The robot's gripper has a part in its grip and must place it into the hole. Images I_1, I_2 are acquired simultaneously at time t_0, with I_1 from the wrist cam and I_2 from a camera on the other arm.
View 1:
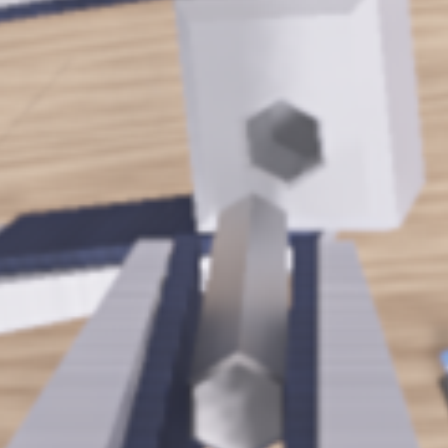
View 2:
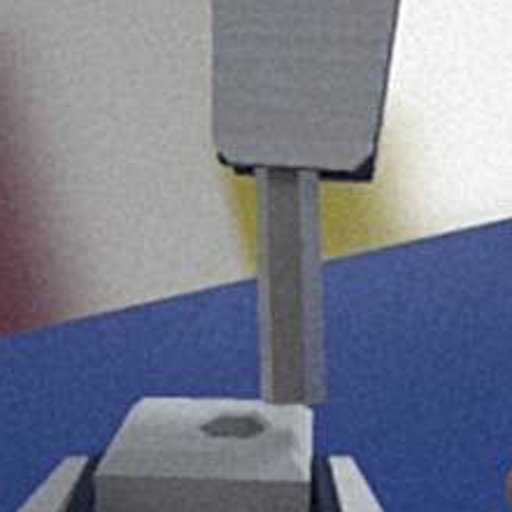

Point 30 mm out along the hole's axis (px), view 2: (230,147)
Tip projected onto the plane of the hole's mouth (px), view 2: (293,434)
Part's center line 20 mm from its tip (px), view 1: (247,302)
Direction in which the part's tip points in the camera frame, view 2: [0.03, 1.00, -0.07]

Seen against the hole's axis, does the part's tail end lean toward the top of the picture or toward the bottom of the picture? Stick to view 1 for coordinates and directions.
Up

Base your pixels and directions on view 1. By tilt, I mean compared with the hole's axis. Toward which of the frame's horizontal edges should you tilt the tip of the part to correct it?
Toward the top edge
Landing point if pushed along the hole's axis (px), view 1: (264,217)

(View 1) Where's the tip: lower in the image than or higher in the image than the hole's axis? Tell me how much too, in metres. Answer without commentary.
0.0069 m lower

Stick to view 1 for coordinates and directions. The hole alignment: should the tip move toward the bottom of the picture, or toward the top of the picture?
Up
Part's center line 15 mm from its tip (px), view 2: (288,260)
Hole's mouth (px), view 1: (282,142)
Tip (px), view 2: (293,403)
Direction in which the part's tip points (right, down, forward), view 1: [-0.01, -0.05, 1.00]
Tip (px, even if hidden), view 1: (253,229)
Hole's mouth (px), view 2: (232,423)

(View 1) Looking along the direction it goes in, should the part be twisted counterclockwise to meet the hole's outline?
Yes.

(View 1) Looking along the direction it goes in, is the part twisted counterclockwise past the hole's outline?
No.

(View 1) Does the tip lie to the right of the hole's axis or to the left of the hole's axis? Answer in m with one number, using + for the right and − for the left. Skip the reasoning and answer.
-0.0017

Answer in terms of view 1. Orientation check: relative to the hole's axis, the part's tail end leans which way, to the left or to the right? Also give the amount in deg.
15 deg right

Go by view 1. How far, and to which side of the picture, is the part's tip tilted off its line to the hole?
15° to the left

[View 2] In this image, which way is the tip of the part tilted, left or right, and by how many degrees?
Right, 2 degrees

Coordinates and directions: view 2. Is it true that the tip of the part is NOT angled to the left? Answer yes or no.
yes
